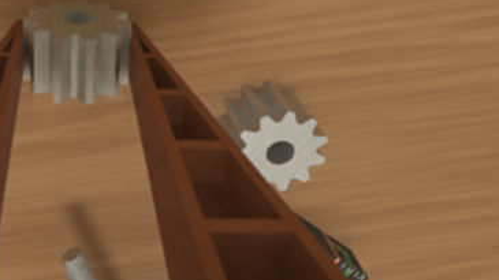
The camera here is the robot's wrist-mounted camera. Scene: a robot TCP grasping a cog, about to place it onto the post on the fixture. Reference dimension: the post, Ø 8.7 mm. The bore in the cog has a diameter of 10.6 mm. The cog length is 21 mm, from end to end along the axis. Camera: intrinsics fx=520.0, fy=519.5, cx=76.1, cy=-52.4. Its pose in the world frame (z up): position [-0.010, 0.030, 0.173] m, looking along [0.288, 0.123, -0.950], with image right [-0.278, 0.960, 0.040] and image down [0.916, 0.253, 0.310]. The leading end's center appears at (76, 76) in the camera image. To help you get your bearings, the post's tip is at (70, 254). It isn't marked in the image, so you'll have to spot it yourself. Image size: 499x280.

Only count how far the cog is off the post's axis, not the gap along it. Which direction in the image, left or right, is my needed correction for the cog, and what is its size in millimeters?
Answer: Left, 27 mm
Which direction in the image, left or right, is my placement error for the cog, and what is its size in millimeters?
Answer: Right, 27 mm
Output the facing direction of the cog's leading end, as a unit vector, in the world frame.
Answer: [0.96, 0.26, 0.06]
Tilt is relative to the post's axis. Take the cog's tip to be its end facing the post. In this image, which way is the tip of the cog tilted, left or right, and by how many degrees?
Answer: Left, 22 degrees
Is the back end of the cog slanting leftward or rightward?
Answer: It slants rightward.
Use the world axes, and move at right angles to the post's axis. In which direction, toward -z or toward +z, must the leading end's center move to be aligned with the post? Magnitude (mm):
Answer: 2 mm +z
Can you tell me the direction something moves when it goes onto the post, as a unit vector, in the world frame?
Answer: [0.80, 0.60, 0.00]
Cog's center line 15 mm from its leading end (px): (77, 33)
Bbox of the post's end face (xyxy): [64, 248, 77, 261]
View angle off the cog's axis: 62 degrees
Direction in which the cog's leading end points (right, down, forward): [-0.02, 0.97, 0.25]
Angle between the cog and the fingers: 90 degrees
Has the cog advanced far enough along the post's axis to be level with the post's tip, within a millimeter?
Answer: No
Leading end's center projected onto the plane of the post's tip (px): (141, 226)
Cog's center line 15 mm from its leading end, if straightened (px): (59, 38)
